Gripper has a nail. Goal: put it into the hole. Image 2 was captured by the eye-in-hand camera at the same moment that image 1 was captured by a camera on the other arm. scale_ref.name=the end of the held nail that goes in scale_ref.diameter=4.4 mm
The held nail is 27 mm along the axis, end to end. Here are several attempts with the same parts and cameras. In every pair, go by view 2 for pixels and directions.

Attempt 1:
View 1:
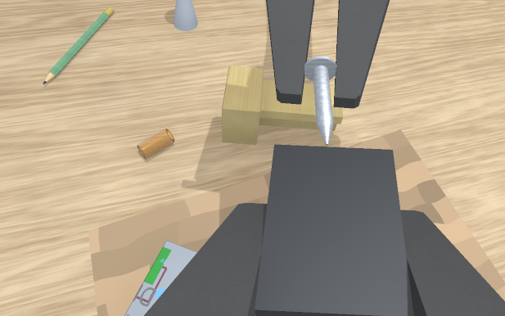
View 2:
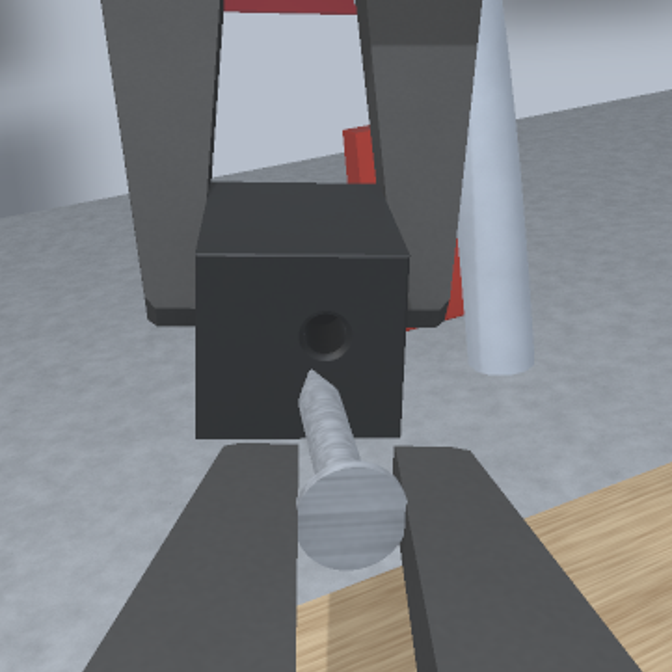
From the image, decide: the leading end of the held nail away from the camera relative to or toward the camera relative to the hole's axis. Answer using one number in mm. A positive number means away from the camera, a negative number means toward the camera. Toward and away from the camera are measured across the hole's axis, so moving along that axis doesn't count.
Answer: 0
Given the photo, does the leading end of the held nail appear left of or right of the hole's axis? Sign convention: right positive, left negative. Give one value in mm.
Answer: -2
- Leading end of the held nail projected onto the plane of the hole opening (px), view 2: (308, 341)
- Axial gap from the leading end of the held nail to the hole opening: 8 mm

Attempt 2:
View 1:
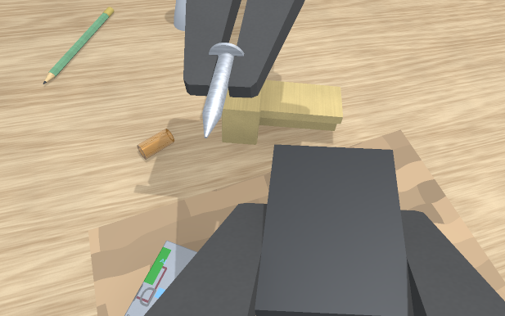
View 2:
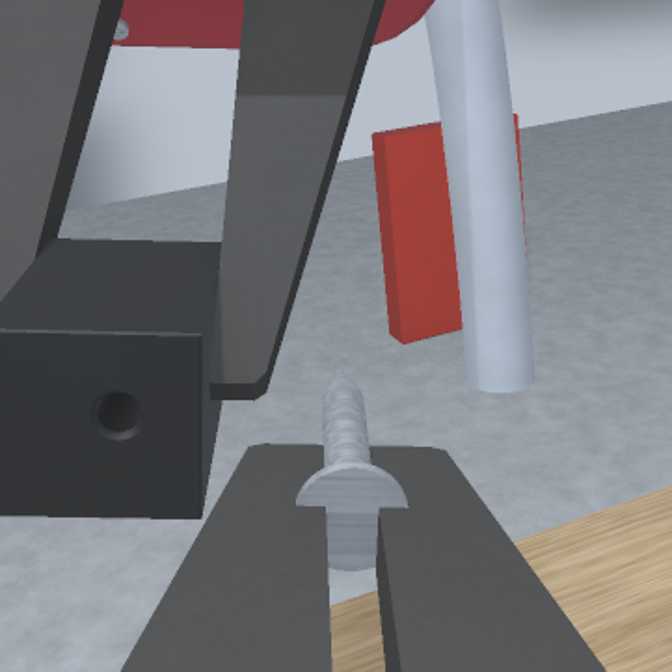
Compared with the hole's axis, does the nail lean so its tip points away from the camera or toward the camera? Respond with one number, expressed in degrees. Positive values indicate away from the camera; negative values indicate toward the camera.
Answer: 0
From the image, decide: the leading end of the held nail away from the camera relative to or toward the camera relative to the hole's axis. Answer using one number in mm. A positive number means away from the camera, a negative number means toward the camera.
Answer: -11
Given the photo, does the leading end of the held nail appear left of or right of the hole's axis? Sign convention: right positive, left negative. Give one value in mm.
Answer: 24
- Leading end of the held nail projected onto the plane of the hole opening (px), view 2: (339, 360)
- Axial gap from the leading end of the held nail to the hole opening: 3 mm

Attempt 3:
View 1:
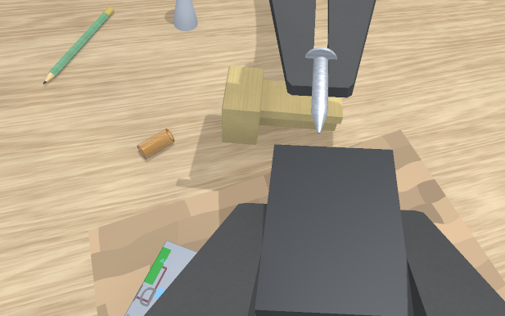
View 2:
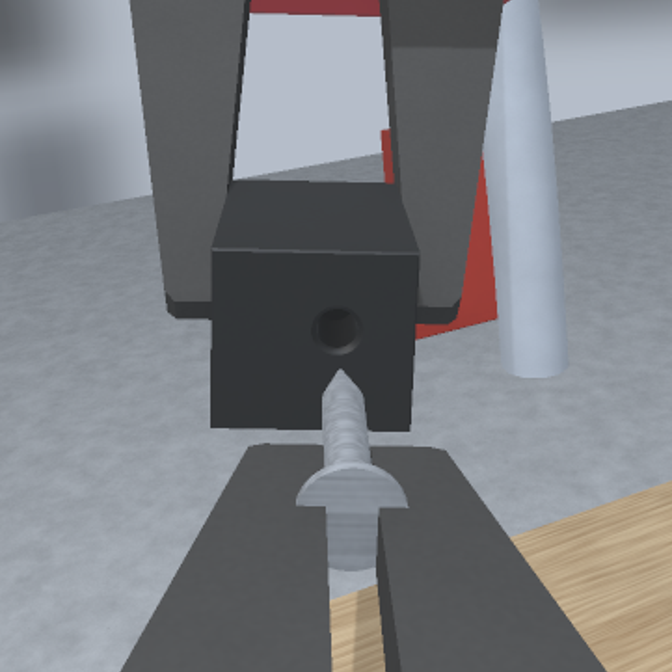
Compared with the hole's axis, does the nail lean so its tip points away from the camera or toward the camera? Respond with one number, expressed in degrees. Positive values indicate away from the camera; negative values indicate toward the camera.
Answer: 0
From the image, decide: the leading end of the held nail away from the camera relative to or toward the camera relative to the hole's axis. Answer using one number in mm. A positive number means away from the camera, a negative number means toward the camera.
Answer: 0
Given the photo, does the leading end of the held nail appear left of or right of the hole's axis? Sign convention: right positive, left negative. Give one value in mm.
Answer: 0
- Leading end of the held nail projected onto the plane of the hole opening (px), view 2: (337, 330)
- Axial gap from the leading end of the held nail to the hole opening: 11 mm

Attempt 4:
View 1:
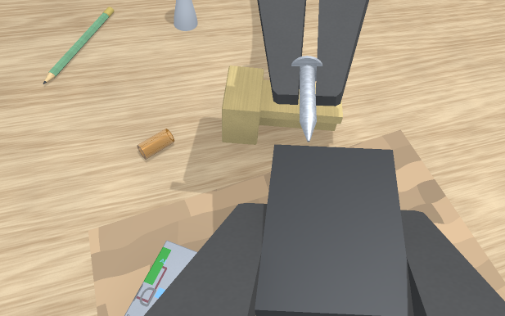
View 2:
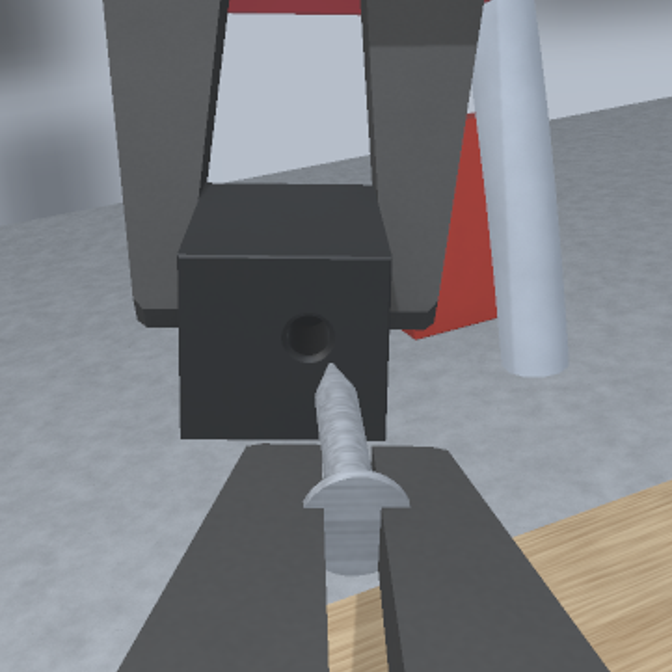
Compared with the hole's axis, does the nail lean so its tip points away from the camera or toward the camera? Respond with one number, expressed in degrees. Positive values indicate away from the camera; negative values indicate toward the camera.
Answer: -3
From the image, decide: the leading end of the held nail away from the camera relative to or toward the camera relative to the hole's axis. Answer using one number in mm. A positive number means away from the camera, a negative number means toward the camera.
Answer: 0
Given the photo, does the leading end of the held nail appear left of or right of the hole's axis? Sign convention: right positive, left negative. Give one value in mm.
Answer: 2
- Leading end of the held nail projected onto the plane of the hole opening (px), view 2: (329, 334)
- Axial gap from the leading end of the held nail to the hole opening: 8 mm

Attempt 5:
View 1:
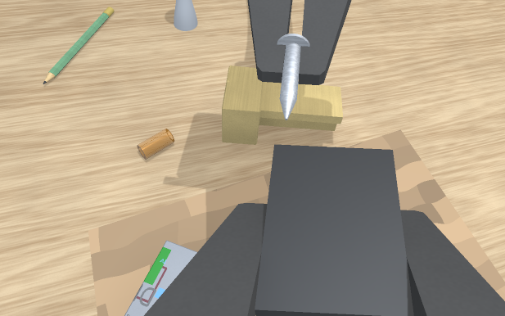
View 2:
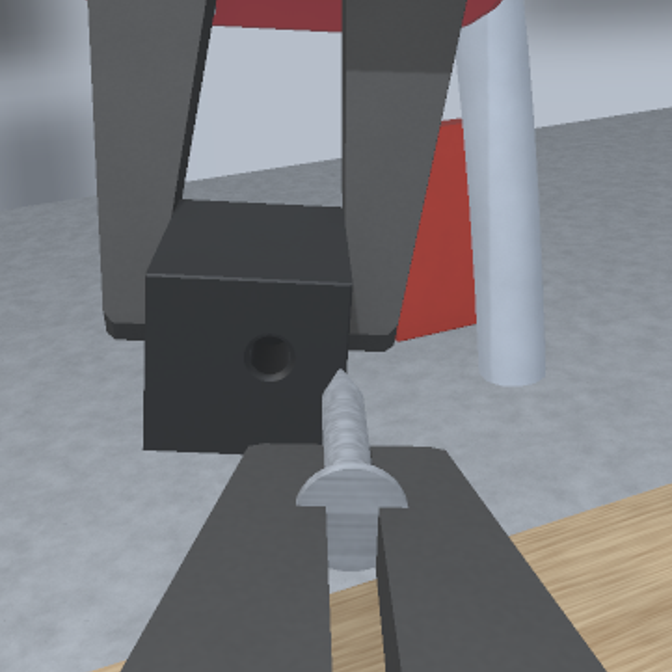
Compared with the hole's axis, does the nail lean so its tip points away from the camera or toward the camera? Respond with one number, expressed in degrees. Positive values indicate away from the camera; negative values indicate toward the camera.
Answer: 0
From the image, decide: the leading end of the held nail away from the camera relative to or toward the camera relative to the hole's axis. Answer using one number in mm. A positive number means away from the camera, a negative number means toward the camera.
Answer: -4
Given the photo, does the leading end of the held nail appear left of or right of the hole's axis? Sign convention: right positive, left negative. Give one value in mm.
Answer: 8
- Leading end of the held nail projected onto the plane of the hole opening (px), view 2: (337, 328)
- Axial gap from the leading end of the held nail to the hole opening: 11 mm
